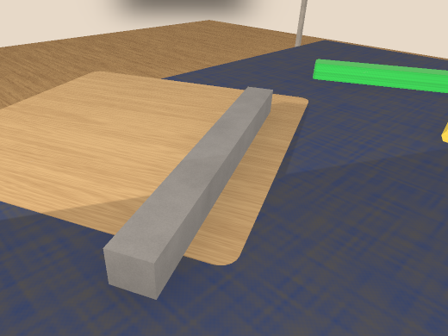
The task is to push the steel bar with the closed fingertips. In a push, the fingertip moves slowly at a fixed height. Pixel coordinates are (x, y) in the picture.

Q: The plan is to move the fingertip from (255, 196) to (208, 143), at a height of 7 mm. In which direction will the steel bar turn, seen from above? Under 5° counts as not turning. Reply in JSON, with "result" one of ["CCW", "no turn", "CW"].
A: {"result": "no turn"}
